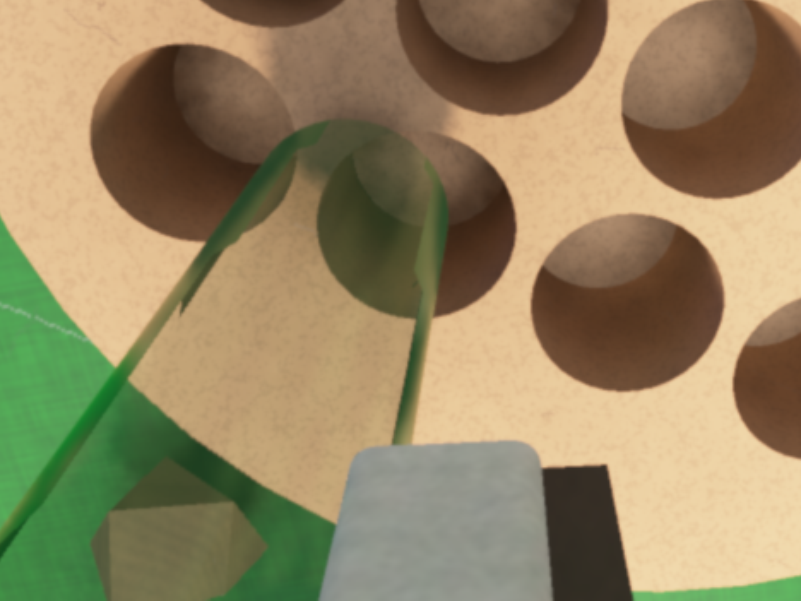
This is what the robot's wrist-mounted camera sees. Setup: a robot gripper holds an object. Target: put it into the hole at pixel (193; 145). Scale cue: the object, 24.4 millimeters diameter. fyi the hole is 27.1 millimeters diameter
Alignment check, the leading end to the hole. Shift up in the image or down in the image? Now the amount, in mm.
up, 5.7 mm

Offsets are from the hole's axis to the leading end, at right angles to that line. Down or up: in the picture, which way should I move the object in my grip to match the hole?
up

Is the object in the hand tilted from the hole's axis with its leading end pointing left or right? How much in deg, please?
right, 1 deg

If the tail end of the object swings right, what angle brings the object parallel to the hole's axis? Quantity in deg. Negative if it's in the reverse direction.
+1

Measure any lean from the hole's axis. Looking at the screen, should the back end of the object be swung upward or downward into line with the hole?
upward
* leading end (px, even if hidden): (351, 210)
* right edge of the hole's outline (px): (296, 145)
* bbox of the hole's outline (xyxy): [90, 43, 296, 242]
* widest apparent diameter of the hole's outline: 212 px
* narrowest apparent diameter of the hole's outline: 192 px
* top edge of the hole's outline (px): (184, 43)
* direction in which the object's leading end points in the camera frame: [0.01, -0.35, 0.94]

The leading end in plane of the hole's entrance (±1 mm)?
no
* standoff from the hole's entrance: 10.1 mm
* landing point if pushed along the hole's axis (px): (360, 186)
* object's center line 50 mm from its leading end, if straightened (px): (269, 418)
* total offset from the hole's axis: 22.4 mm
